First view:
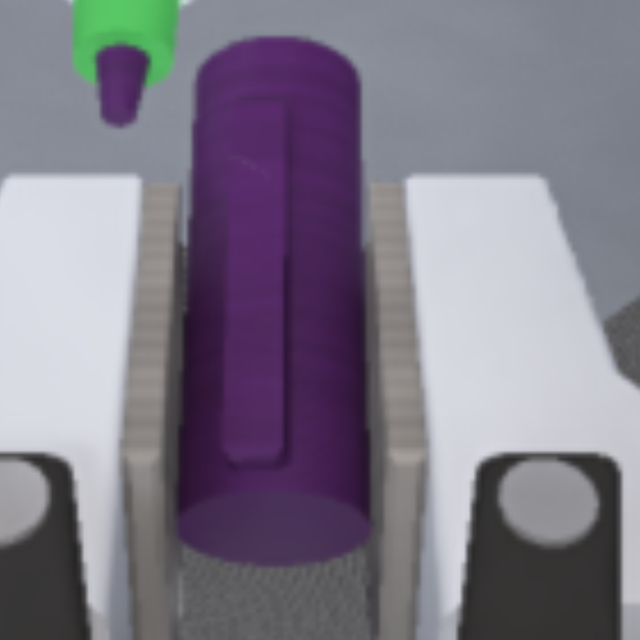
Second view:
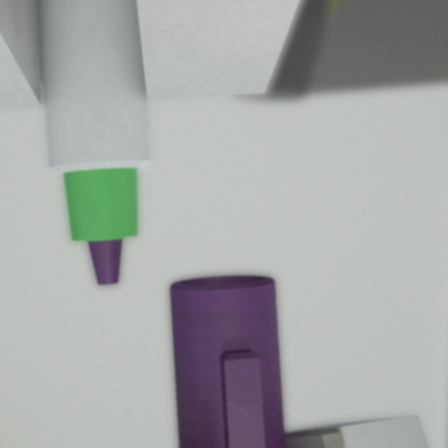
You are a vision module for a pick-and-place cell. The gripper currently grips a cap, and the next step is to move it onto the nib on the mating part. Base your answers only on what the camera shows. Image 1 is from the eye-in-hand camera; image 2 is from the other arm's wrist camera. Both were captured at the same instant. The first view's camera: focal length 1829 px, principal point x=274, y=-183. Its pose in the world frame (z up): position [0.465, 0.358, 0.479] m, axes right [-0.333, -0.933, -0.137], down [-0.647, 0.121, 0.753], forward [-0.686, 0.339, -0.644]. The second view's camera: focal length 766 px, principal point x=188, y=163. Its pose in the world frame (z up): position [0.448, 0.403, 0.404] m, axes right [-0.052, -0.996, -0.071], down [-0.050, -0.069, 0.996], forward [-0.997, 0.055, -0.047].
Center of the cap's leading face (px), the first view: x=277, y=81
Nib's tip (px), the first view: x=118, y=117
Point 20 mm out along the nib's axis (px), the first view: x=100, y=384
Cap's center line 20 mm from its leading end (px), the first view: x=274, y=355
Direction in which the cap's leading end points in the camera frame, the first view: [0.01, -0.74, 0.67]
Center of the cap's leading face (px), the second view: x=222, y=280
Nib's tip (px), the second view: x=108, y=284
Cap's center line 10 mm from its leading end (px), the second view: x=227, y=376
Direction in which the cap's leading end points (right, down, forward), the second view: [-0.06, -1.00, 0.04]
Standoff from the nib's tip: 0 mm
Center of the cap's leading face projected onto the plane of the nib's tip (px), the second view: x=221, y=277
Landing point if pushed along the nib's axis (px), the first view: x=277, y=78
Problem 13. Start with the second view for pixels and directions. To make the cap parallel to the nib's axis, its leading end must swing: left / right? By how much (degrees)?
0.8° left
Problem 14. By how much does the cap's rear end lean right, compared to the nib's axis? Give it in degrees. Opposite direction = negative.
-0.8
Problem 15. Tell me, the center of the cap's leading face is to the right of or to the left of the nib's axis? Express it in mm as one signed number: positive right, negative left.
12
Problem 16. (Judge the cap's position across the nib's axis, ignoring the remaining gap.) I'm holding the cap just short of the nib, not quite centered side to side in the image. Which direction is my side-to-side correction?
Leftward.
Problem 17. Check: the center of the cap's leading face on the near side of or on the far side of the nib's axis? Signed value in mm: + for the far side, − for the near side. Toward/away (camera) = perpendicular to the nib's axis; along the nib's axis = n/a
-2
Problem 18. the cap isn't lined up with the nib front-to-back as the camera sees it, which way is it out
forward, toward the camera
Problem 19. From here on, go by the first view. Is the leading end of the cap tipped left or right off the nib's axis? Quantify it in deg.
0.5° right
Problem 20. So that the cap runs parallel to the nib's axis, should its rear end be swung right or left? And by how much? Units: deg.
0.5° right
